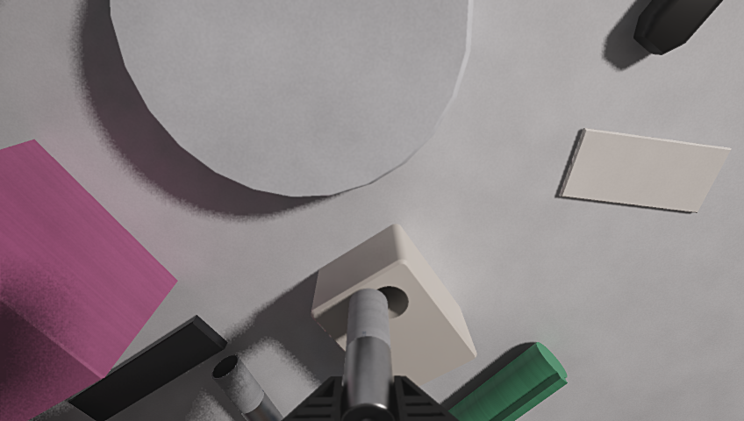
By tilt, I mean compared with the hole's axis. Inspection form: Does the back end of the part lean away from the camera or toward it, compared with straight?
The back end leans 2° toward the camera.
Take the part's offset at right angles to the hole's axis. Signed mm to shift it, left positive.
-7.6 mm
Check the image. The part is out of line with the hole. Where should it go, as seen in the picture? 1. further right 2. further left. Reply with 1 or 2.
1
